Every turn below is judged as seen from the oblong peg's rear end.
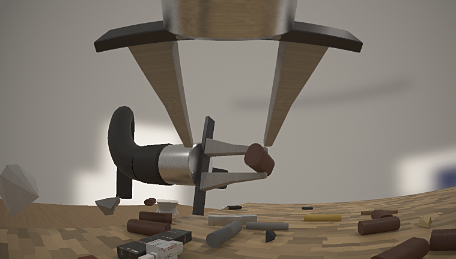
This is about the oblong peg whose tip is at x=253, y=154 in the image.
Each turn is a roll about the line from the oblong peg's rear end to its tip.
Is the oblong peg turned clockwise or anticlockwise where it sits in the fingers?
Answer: anticlockwise
